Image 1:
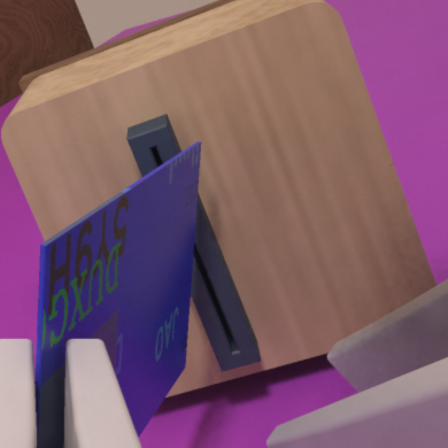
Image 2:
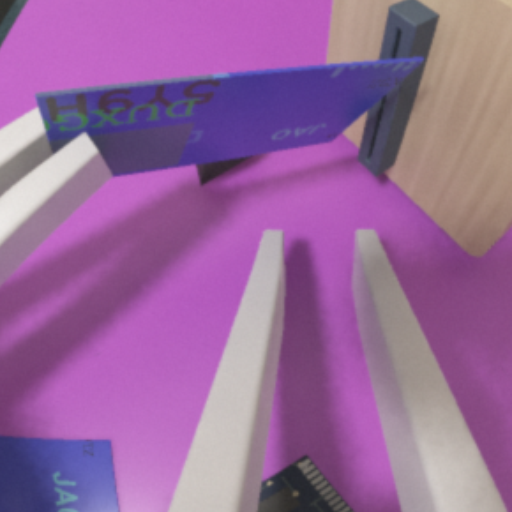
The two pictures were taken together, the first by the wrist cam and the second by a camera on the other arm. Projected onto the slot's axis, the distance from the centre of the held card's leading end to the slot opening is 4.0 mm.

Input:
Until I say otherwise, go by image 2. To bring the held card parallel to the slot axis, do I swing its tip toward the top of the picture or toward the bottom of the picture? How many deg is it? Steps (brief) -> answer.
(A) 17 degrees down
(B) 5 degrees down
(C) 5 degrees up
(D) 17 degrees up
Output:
Tip at [370, 106]
50 mm back along its center line: [200, 129]
If it were straight, that would be at [219, 190]
The difference has a component of 61.8 px toward the top of the picture
At about 4.14 px/mm, that's 61.8 / 4.14 = 14.9 mm
Its tail end leans asin(14.9 / 50) = 17° that way, so its tip points toward the bottom of the picture
Final answer: D
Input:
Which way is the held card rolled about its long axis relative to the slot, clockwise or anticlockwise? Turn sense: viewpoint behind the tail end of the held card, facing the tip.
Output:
clockwise
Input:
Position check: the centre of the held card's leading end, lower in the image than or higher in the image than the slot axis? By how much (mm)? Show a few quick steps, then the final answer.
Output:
Tip at [370, 106], slot at [381, 104]
Gap along the axis ≈ 4.0 mm
Pushed straight in, it lands at [380, 100]
Its miss has a component of 3.7 px toward the top of the picture
Scale that way ≈ 3.41 px/mm
Offset = 3.7 / 3.41 = 1.1 mm
Final answer: higher, 1.1 mm
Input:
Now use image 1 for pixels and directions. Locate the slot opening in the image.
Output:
[195, 252]
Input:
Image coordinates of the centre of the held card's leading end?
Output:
[191, 256]
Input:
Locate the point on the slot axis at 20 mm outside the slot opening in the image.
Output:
[198, 290]
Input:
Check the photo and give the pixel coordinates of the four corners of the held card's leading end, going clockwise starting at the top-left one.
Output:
[197, 147], [201, 147], [186, 361], [182, 360]
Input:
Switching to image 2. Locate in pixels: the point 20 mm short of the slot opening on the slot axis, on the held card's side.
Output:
[329, 134]
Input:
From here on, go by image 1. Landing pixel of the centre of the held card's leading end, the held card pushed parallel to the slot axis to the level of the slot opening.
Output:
[191, 249]
